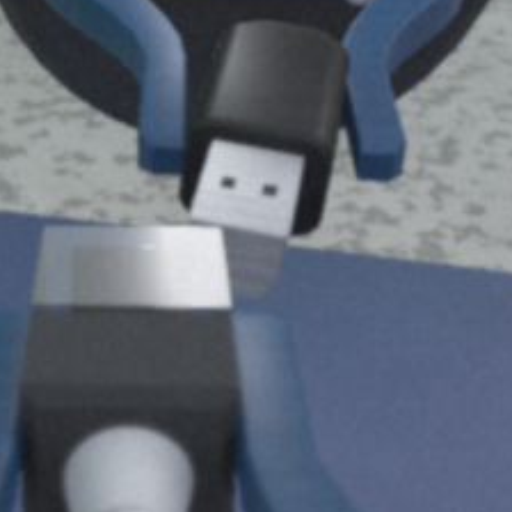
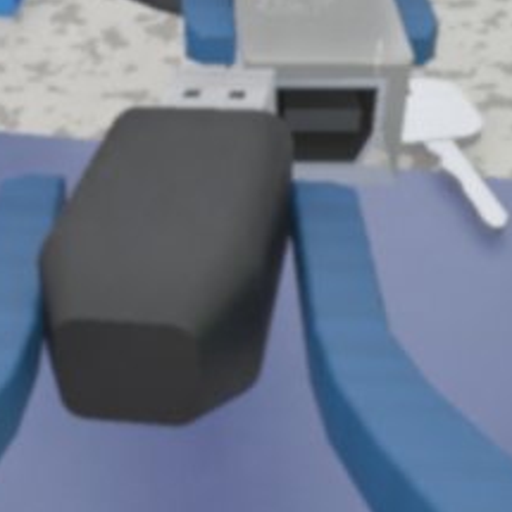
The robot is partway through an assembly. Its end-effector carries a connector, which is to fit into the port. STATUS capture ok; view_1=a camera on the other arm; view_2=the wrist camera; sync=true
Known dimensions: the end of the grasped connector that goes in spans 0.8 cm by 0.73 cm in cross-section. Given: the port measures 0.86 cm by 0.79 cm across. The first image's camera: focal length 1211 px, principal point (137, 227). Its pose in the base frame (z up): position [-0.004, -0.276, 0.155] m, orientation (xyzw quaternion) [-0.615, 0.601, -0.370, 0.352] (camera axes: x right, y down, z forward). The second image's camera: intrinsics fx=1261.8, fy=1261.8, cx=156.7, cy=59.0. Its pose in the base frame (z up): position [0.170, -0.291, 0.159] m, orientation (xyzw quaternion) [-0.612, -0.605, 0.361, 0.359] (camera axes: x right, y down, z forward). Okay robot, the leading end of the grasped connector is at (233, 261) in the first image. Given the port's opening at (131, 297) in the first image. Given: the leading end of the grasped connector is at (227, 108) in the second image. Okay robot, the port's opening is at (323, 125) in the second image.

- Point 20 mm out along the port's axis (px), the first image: (132, 196)
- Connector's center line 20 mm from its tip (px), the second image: (183, 225)
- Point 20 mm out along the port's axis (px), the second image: (356, 287)
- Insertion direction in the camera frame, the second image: [-0.01, -0.53, 0.85]
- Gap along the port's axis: 1.5 mm
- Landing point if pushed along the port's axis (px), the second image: (226, 98)
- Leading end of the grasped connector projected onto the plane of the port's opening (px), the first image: (234, 270)
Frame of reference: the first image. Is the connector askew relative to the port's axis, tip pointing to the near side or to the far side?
Far side
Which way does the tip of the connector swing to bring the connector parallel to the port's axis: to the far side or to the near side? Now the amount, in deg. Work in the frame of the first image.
9 degrees to the near side
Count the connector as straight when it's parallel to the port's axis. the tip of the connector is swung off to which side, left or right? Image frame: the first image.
left
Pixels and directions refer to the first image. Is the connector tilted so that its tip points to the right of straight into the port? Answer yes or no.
no
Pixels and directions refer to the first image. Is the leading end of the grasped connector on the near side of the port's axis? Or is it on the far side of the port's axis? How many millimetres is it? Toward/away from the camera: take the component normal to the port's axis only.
1.9 mm to the near side
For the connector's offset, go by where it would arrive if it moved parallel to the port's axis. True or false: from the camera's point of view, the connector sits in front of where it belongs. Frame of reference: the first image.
True
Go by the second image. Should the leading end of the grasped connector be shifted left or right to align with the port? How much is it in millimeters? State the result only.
7.6 mm right
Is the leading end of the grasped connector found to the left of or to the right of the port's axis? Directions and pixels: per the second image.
Left
